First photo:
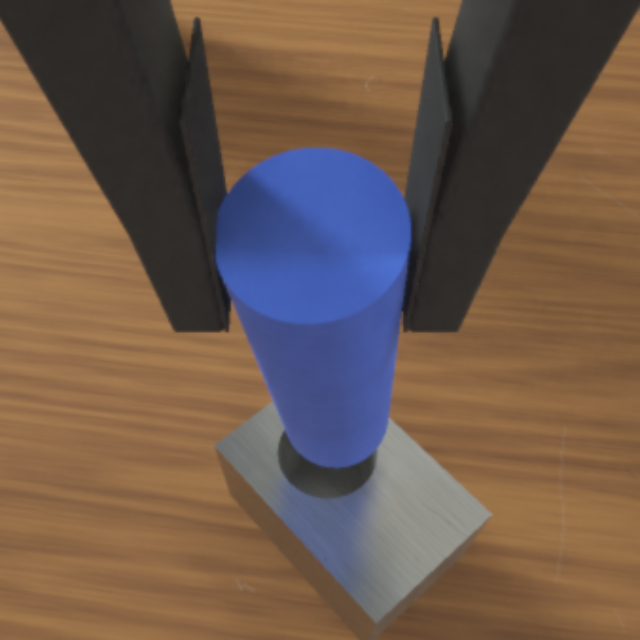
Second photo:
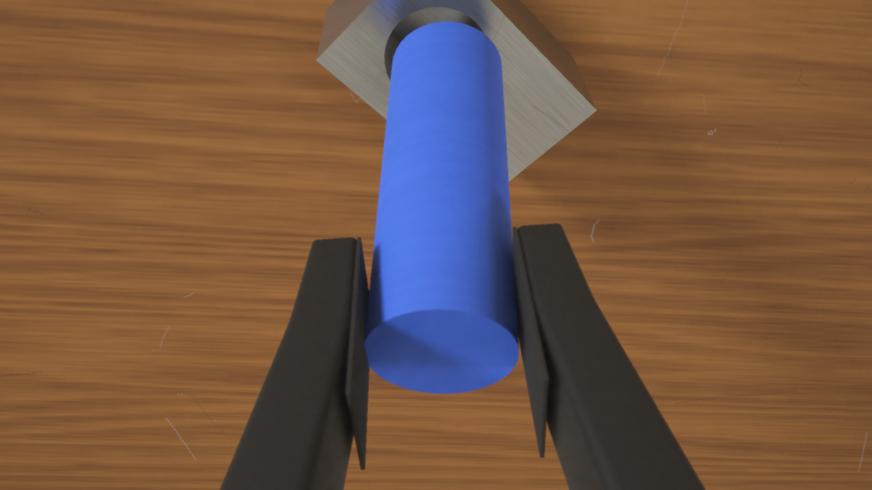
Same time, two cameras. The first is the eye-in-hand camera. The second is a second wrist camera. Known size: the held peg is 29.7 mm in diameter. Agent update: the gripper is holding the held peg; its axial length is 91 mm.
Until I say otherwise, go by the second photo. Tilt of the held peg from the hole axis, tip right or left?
Right
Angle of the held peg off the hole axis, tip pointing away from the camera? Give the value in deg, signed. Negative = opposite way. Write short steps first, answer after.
Tip at (446, 69)
50 mm back along its center line: (444, 202)
If it were straight, that would be at (458, 167)
The difference has a component of 35.3 px farther from the camera
At about 3.76 px/mm, that's 35.3 / 3.76 = 9.4 mm
Its rear end leans asin(9.4 / 50) = 11° that way, so its tip points closer to the camera
Answer: -11
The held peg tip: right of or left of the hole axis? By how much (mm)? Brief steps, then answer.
Tip at (446, 69), hole at (437, 58)
Gap along the axis ≈ 15.4 mm
Pushed straight in, it lands at (444, 46)
Its miss has a component of 8.4 px right
Scale that way ≈ 3.47 px/mm
Offset = 8.4 / 3.47 = 2.4 mm
Answer: 2.4 mm right
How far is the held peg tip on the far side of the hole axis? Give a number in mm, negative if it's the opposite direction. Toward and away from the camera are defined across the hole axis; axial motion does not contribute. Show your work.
The second photo: tip at (446, 69), hole at (437, 58)
The first photo: tip at (336, 417), hole at (327, 451)
Let g be the gap along the axis, d the offset away from the second photo's camera, and s the offset to the right in the second photo
s ≈ 2.4 mm
In the second photo it looks 3.1 mm out along the axis: 0.41 g + 0.91 d - 0.01 s = 3.1
In the first photo it looks 10.0 mm out along the axis: 0.43 g - 0.9 d + 0.08 s = 10.0
Solving: g = 15.4 mm, d = -3.5 mm
Answer: -3.5
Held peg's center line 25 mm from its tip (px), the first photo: (331, 386)
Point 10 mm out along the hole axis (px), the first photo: (328, 436)
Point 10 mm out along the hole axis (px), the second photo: (438, 73)
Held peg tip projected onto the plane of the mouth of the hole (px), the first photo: (334, 441)
